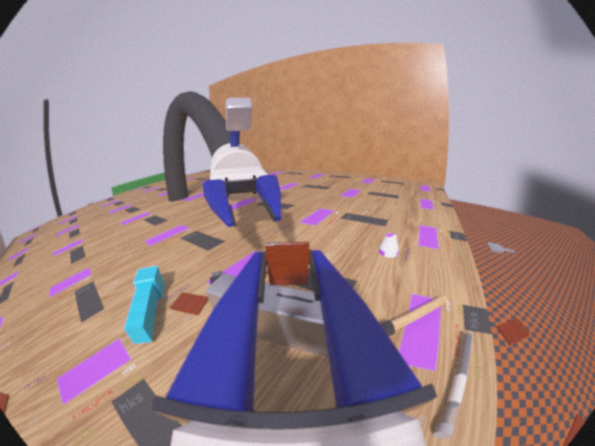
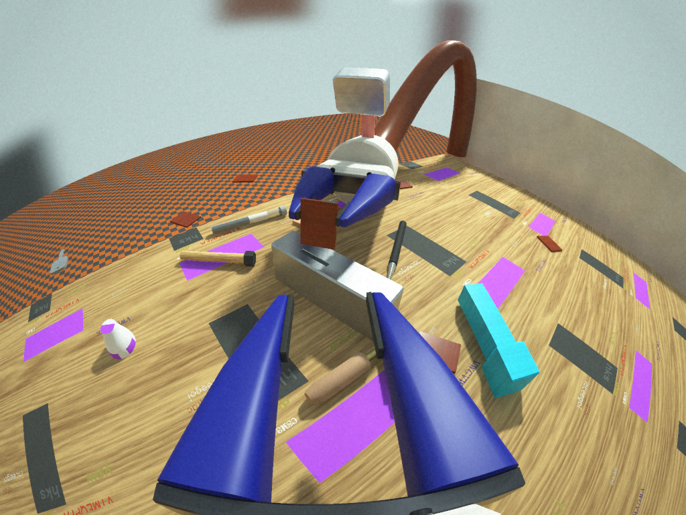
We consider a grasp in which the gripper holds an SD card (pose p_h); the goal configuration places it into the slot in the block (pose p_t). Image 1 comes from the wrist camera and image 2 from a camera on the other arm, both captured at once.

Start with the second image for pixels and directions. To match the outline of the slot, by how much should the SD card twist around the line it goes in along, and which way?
Clockwise, 23°.
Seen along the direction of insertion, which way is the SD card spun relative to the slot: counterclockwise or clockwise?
It's spun counterclockwise.
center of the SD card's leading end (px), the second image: (317, 246)
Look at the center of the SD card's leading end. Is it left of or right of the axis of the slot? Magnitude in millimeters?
right, 2.6 mm
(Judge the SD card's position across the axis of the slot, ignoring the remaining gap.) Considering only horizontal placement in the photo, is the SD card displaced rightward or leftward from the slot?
It's displaced rightward.
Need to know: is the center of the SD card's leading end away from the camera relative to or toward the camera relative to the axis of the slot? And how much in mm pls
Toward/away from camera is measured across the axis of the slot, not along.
toward, 1.8 mm
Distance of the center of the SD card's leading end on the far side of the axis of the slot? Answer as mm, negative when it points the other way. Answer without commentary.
-1.8
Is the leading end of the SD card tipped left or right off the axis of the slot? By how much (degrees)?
left, 1 deg
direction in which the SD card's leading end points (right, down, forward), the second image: [-0.06, 0.86, 0.50]
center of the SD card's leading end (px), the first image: (288, 284)
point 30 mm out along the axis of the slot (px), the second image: (313, 219)
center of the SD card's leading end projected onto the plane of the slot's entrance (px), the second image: (317, 258)
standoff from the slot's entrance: 10.7 mm
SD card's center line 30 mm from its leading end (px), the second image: (319, 203)
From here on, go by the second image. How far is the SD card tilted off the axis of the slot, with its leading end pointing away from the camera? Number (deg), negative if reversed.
-8
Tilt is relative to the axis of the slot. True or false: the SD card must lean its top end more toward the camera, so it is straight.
True
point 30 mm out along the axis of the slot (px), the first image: (292, 258)
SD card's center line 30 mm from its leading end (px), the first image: (287, 245)
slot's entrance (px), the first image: (294, 297)
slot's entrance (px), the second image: (314, 257)
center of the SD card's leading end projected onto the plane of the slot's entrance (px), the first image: (289, 297)
